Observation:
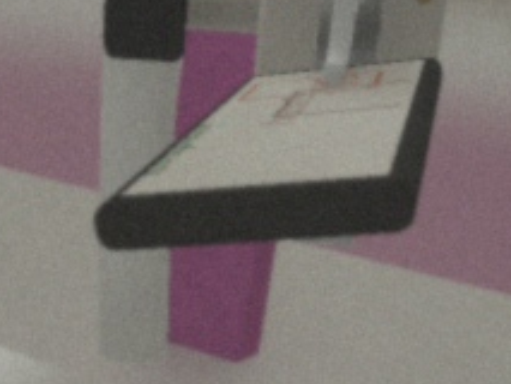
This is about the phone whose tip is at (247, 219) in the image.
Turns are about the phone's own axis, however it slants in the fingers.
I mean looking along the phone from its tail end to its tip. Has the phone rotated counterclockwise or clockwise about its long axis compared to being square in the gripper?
Clockwise
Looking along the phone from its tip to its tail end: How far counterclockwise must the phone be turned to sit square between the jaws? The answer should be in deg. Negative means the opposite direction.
-11
